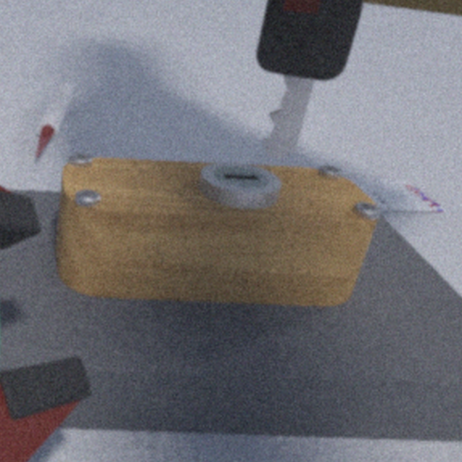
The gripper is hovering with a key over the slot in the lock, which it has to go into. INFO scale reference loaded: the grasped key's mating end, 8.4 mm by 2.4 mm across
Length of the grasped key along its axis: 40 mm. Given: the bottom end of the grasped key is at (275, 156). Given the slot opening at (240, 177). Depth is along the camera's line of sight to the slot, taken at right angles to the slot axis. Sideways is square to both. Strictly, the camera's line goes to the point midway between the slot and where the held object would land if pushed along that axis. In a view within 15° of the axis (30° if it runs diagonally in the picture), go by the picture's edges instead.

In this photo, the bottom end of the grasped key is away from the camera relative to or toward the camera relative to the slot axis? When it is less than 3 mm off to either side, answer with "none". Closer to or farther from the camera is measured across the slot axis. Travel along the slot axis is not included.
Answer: none
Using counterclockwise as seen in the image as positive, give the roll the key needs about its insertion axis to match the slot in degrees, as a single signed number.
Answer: 25
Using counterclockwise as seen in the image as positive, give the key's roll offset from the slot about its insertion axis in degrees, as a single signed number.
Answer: -25
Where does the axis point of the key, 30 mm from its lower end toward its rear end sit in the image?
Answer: (307, 32)
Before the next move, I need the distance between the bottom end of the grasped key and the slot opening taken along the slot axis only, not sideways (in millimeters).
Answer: 8 mm
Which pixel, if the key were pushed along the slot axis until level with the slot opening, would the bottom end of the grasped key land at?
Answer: (268, 185)
